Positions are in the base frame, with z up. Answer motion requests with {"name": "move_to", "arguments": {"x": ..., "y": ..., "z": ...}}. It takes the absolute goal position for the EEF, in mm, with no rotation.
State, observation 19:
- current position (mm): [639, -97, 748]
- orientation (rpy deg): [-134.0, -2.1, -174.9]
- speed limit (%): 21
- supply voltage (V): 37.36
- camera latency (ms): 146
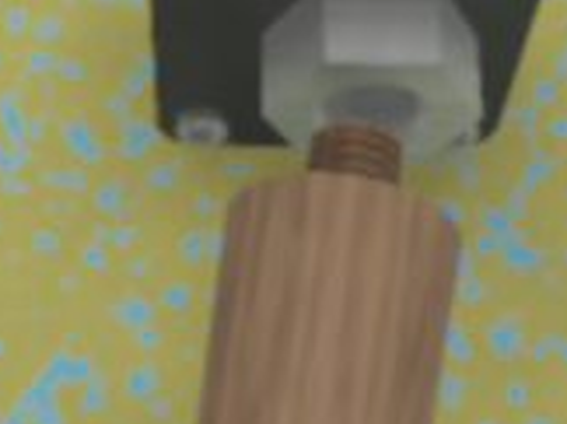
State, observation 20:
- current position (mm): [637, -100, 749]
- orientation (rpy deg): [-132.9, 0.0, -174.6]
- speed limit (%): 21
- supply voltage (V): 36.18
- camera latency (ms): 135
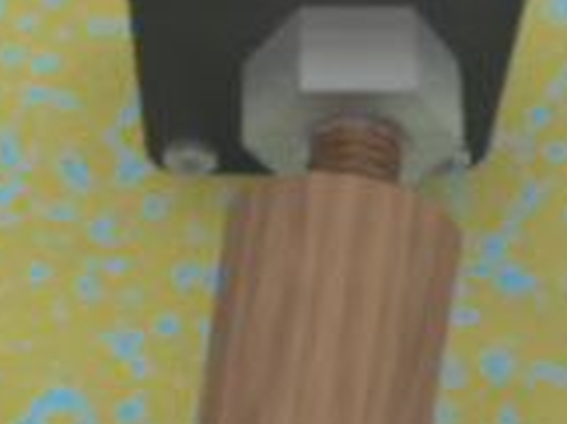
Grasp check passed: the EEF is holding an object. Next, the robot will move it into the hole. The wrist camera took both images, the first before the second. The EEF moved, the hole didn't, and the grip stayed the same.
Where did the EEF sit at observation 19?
[639, -97, 748]
